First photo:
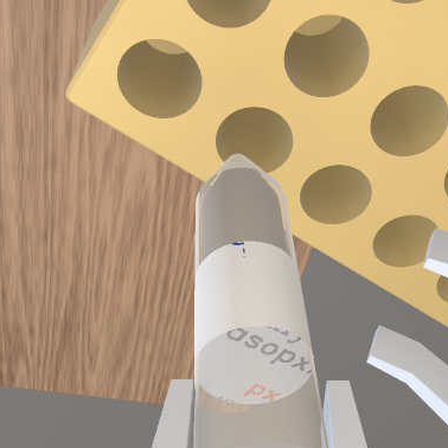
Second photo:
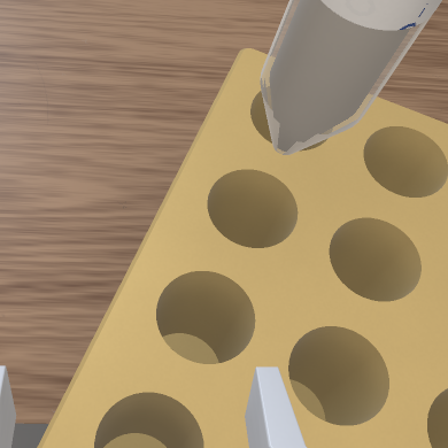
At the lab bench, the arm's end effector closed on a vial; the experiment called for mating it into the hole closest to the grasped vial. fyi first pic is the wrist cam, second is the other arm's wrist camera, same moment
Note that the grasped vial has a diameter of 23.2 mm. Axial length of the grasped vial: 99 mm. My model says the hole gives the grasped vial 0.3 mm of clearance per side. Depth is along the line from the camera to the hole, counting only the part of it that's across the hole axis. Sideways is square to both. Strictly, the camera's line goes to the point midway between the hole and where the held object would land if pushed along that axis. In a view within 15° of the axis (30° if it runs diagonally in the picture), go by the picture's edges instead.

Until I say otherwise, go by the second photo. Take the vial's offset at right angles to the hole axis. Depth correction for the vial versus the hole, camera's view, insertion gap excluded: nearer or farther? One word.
nearer
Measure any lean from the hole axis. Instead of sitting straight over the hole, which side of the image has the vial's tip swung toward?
Left
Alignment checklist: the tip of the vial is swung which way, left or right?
left
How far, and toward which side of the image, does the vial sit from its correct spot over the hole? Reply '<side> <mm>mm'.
right 0.8mm
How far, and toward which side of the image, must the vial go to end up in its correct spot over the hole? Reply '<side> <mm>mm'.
left 0.8mm
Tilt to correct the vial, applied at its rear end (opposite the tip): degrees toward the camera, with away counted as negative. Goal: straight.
-2°
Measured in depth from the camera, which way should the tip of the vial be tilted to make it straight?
Toward the camera
